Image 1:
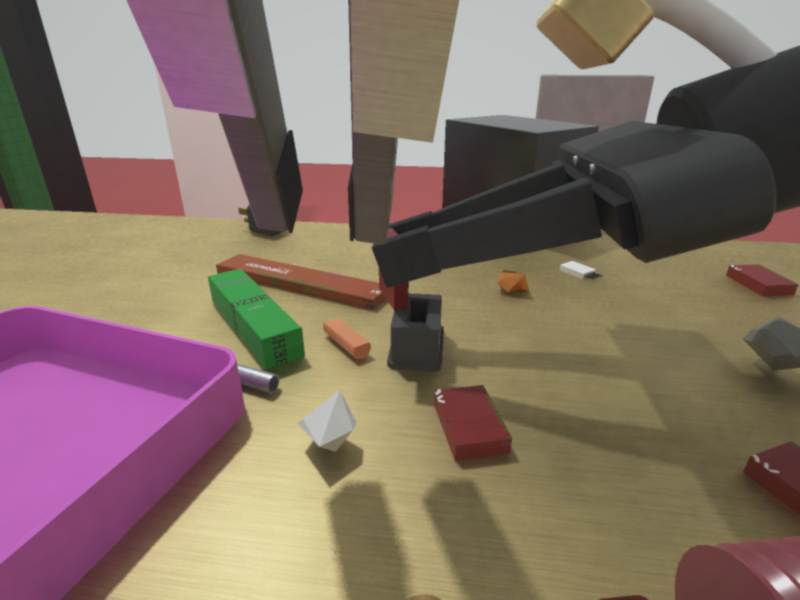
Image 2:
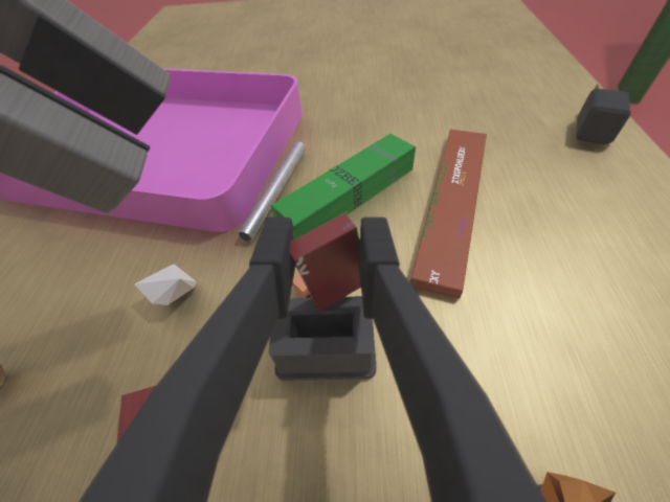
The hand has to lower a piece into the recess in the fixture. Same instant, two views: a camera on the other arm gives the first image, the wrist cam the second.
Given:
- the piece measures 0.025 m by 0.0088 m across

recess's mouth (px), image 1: (417, 309)
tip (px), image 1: (393, 297)
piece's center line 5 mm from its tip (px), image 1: (393, 290)
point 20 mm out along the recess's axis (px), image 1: (418, 277)
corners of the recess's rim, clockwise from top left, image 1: (410, 299), (428, 299), (425, 321), (406, 320)
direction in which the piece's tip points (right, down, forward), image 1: [0.00, 0.83, 0.55]
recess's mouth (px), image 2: (321, 324)
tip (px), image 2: (339, 290)
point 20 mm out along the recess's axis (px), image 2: (315, 300)
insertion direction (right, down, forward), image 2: [0.07, 0.62, 0.78]
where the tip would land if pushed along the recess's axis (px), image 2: (340, 293)
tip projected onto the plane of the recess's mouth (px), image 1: (393, 302)
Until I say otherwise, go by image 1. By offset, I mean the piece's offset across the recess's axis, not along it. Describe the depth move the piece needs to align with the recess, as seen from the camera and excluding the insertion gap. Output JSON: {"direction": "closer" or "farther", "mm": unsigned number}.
{"direction": "closer", "mm": 9.7}
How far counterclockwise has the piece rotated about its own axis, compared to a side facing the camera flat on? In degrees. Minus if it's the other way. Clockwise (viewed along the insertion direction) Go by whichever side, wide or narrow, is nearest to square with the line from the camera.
+20.8
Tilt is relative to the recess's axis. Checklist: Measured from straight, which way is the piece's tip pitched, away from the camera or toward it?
The tip is pitched 7.1° away from the camera.
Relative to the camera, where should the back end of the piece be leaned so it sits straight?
Away from the camera
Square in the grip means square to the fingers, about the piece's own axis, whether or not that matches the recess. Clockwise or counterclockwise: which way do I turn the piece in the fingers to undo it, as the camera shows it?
clockwise
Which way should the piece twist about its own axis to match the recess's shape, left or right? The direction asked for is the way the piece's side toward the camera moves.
left
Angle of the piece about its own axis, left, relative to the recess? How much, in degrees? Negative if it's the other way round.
-28.0
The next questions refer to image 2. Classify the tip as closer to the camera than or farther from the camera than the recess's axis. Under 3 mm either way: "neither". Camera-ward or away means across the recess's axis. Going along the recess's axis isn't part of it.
farther
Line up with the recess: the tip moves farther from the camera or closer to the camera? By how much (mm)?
closer, 13.6 mm
